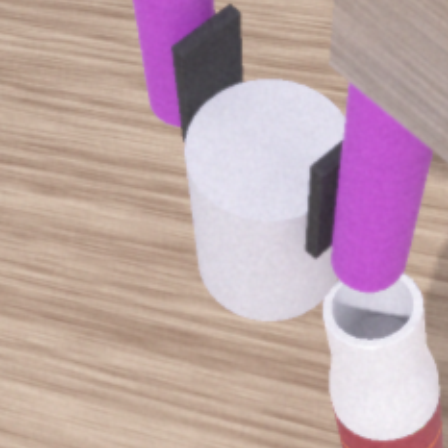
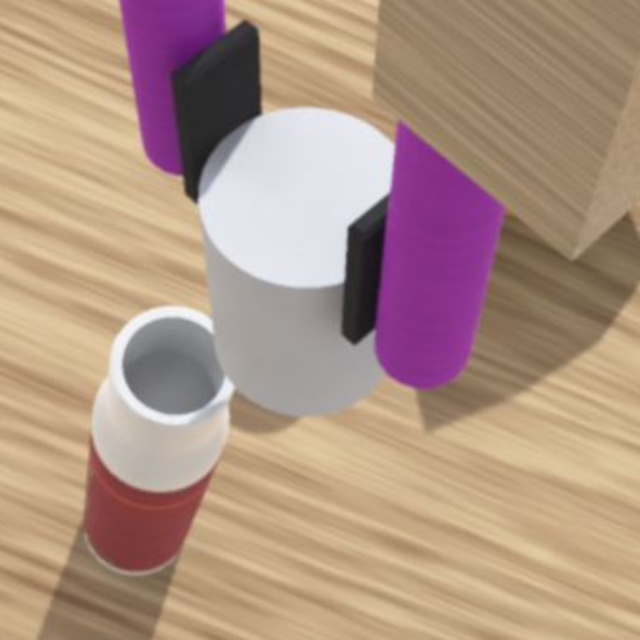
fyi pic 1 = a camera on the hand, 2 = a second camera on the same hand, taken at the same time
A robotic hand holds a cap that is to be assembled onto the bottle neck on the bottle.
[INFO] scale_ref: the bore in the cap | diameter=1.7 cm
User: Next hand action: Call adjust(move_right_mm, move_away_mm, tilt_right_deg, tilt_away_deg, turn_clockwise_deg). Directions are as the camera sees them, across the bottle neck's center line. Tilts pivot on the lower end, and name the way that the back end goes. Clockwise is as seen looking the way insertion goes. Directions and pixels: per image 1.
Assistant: adjust(14.0, -2.3, -8, 10, 0)
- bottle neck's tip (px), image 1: [372, 305]
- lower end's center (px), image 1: [269, 257]
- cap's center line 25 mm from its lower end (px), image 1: [269, 163]
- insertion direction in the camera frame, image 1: [0.15, 0.55, 0.82]
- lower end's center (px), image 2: [304, 335]
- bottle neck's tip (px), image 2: [174, 365]
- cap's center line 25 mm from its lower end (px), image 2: [306, 214]
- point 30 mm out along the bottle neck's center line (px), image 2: [197, 273]
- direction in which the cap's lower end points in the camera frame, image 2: [-0.01, 0.42, 0.91]
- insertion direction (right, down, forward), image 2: [-0.18, 0.27, 0.95]
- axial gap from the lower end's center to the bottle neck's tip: 14 mm
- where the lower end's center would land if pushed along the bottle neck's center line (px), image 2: [286, 374]
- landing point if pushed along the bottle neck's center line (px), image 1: [283, 311]
